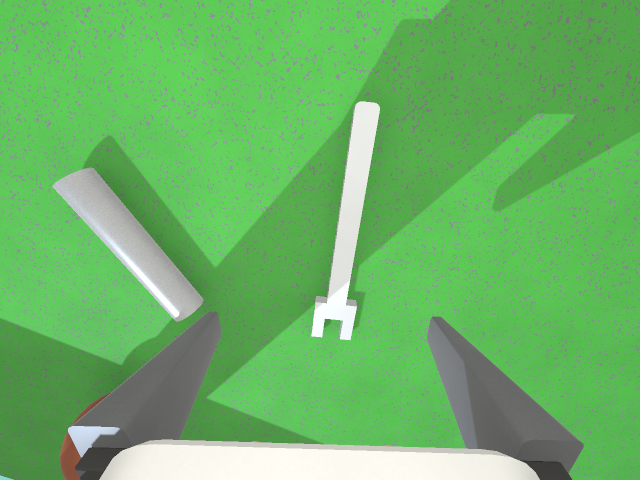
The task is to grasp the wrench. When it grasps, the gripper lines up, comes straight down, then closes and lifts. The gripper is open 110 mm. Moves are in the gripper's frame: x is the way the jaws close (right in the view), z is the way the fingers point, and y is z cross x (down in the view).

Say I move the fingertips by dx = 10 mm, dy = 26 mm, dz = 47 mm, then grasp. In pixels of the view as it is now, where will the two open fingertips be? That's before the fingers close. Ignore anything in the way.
(261, 309) and (415, 312)

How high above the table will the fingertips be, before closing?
10 mm

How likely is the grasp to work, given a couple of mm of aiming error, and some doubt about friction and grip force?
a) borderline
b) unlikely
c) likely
b
